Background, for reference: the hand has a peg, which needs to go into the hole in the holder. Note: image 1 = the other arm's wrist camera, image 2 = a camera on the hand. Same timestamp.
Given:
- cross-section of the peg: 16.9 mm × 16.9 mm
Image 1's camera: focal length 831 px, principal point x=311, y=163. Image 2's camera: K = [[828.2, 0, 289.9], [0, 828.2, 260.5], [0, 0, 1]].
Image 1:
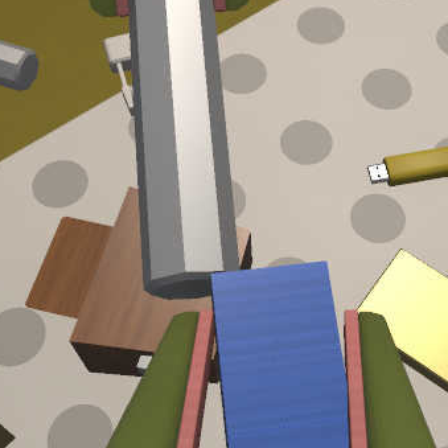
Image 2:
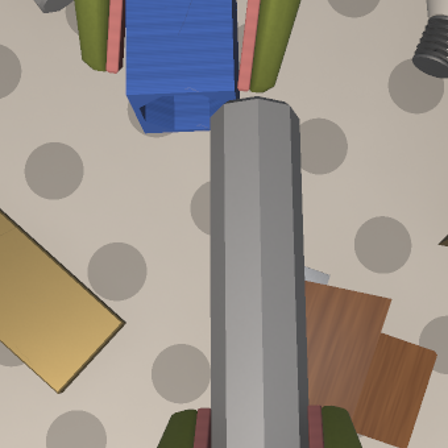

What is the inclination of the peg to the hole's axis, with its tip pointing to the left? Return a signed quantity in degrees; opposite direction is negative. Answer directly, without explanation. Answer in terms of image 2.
-1
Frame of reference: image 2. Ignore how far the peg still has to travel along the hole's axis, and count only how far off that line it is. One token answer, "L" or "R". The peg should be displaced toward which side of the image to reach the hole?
L
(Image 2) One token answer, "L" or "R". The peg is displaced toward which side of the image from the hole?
R
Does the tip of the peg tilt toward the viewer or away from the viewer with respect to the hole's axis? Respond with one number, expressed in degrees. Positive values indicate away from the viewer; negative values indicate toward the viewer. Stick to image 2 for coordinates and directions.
+3
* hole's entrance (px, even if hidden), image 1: x=266, y=283
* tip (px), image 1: x=192, y=289
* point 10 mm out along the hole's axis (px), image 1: x=260, y=234
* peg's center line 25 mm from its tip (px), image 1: x=183, y=166
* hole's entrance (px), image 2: x=187, y=113
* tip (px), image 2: x=254, y=113
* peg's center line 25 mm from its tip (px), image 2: x=257, y=230
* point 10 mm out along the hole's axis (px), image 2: x=187, y=160
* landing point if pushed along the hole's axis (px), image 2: x=254, y=110
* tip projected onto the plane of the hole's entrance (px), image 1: x=192, y=292
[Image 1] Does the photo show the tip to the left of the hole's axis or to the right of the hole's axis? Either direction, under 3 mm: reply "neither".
left
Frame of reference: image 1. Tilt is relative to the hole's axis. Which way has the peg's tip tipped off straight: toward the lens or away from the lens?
Away from the lens, by 3°.
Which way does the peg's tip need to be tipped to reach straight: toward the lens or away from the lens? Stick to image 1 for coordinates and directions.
Toward the lens, by 3°.
